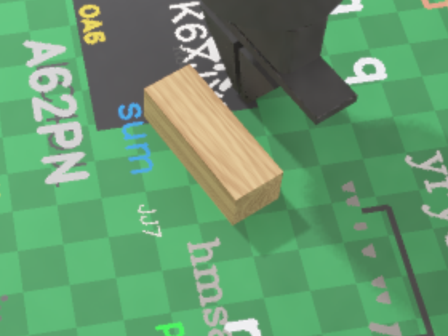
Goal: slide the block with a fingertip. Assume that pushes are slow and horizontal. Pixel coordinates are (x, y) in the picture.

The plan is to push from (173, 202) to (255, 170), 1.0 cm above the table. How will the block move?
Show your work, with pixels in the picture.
In the picture, it goes mostly right.
The center of mass is at (210, 143).
The push's line passes below the center of mass.
Pushing right, below the center of mass, turns it counterclockwise.
Answer: It slides, and turns counterclockwise by about 45° (seen from above).
